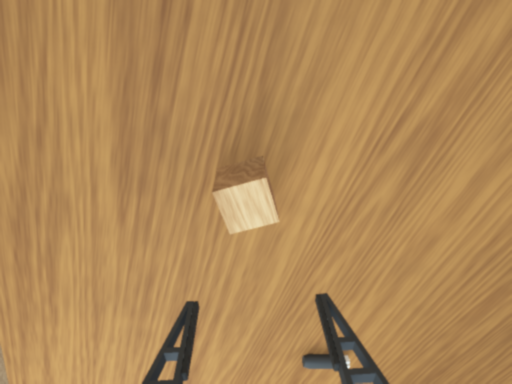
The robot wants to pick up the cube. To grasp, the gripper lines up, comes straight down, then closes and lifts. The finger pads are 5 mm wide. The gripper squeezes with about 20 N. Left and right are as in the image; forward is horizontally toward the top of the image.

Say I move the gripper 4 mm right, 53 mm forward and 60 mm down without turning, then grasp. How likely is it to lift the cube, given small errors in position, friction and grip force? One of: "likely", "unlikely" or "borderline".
unlikely

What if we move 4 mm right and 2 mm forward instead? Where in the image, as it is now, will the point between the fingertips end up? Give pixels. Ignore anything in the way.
(265, 297)

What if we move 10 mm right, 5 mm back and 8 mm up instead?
(278, 320)
